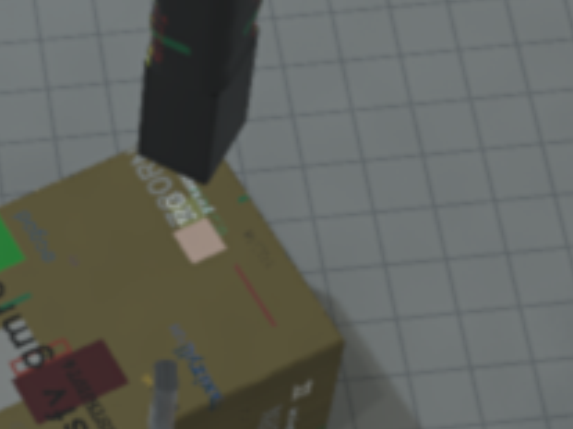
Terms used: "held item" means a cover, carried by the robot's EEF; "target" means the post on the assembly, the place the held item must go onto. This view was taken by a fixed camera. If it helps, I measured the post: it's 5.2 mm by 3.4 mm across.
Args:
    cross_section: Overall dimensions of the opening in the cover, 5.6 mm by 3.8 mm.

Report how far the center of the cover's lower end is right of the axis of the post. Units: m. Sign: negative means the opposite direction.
-0.0001

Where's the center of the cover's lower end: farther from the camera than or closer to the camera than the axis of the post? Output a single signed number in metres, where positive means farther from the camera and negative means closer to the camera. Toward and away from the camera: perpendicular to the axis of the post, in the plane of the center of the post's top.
0.0013

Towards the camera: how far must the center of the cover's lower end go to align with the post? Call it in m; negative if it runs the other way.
0.0013

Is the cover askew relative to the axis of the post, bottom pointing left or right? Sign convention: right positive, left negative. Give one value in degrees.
0

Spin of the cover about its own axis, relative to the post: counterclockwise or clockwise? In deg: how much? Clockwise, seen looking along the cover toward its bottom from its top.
clockwise, 30 degrees
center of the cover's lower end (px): [191, 136]
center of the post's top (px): [166, 375]
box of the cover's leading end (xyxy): [134, 86, 248, 188]
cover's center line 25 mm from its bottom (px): [203, 27]
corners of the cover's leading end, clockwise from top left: [177, 86], [248, 118], [206, 188], [134, 155]
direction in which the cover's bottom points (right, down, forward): [0.02, 0.53, 0.85]
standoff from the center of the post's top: 0.0640 m
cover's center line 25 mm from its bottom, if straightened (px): [203, 27]
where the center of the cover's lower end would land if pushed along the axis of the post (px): [166, 368]
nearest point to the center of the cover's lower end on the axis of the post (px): [191, 145]
